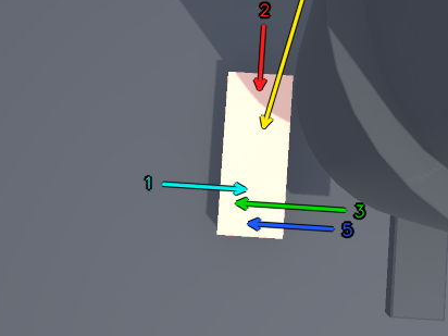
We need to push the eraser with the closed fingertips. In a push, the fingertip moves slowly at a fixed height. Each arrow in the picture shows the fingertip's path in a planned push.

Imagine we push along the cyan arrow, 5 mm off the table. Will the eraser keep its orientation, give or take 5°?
No
